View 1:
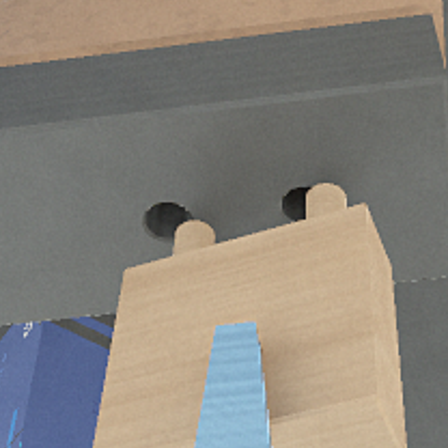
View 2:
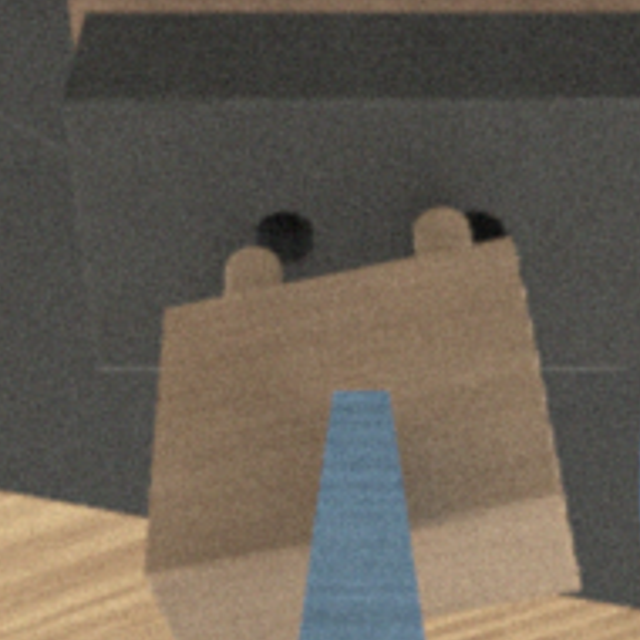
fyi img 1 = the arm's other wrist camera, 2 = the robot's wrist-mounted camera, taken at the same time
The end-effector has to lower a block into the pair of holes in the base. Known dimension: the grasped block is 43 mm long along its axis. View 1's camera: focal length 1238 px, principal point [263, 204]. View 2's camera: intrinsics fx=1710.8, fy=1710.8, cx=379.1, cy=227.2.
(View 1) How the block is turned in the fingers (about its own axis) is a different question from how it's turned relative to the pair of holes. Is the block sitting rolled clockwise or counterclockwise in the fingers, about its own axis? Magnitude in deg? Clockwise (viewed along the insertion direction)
13° counterclockwise
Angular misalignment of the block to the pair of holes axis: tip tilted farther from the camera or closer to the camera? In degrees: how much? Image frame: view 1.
1° closer
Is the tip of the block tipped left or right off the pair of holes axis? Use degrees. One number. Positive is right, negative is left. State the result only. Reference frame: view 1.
2
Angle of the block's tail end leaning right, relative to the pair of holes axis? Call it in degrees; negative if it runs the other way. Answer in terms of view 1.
-2
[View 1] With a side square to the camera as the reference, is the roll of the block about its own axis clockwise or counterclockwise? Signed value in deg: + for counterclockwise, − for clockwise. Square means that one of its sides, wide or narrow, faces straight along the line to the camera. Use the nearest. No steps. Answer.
23
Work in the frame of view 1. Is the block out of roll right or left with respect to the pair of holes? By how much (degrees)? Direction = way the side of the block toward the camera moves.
13° left
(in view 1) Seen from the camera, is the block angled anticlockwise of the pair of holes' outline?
Yes
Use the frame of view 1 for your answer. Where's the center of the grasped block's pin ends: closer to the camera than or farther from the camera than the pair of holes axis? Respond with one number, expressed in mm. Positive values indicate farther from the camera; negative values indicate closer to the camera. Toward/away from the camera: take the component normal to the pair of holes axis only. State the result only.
-0.5
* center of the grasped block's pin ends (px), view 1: [259, 215]
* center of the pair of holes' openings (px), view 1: [236, 214]
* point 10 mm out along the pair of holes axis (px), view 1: [235, 262]
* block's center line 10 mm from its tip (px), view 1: [257, 264]
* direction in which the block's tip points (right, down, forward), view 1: [0.03, -0.61, 0.79]
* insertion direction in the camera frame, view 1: [-0.01, -0.60, 0.80]
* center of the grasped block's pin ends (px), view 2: [346, 246]
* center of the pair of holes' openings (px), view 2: [380, 239]
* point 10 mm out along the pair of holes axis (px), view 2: [381, 305]
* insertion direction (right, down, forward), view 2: [-0.01, -0.60, 0.80]
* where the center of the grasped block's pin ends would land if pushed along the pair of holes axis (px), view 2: [346, 240]
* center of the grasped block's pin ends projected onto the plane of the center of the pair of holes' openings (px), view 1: [259, 211]
